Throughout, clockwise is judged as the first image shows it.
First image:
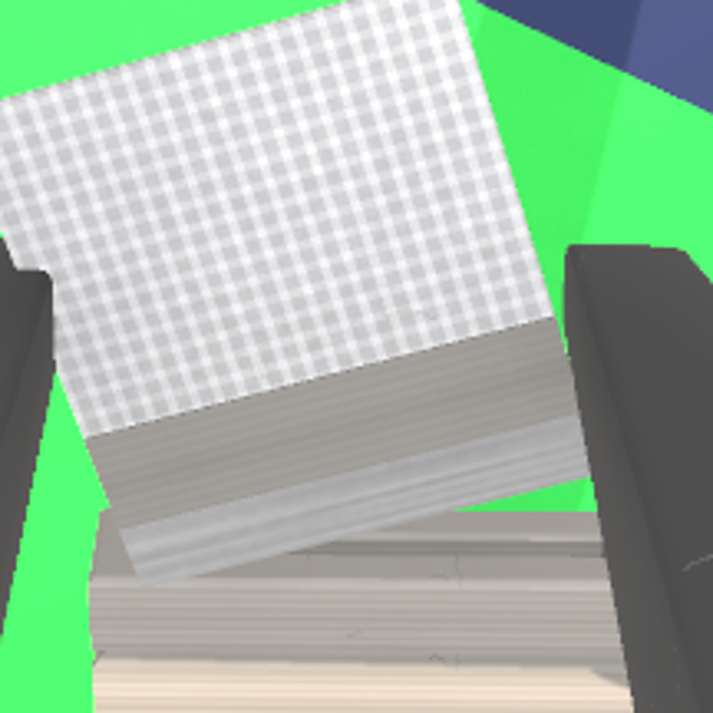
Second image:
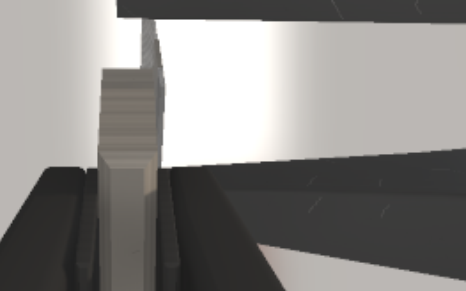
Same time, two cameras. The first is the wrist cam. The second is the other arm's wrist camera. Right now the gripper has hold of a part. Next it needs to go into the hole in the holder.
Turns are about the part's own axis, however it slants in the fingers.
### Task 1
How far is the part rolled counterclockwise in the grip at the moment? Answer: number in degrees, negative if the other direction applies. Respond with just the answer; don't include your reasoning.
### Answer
-1

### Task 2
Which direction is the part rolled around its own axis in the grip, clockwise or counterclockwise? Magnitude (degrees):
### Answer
1° clockwise
